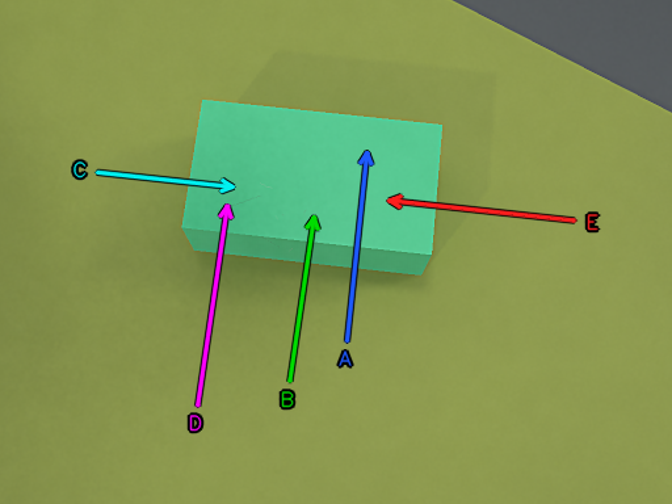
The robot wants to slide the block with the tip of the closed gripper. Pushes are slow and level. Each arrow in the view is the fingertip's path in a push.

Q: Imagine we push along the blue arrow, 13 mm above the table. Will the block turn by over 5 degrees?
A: Yes.
